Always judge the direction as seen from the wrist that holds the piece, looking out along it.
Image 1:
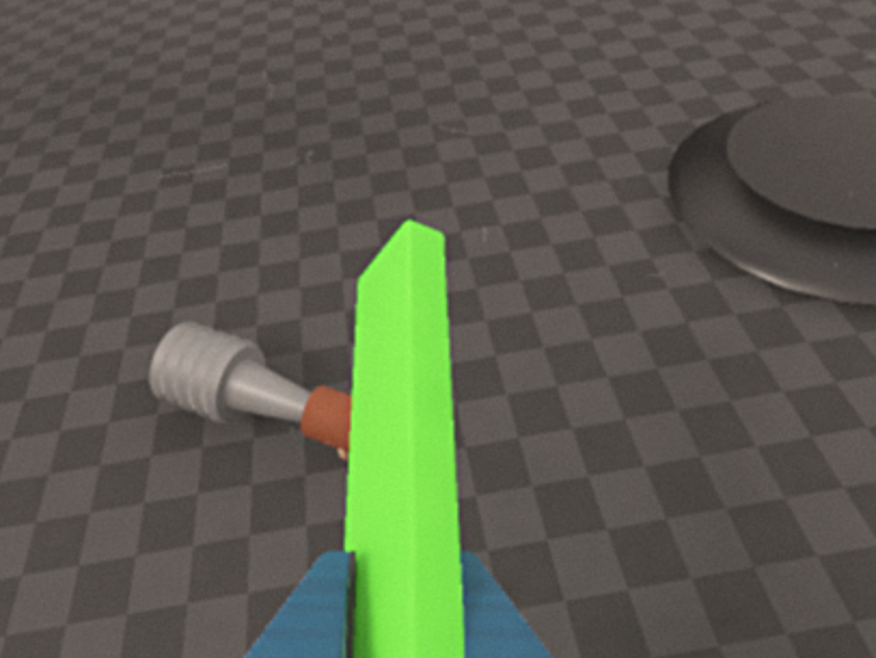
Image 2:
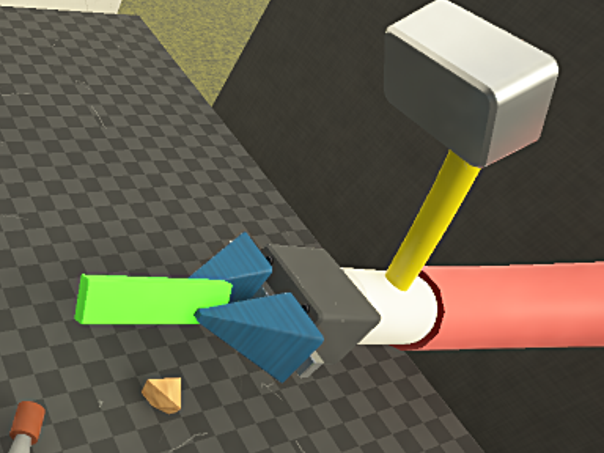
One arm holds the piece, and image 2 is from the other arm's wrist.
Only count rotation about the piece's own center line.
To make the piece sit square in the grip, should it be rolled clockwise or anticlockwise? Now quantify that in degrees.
29° anticlockwise
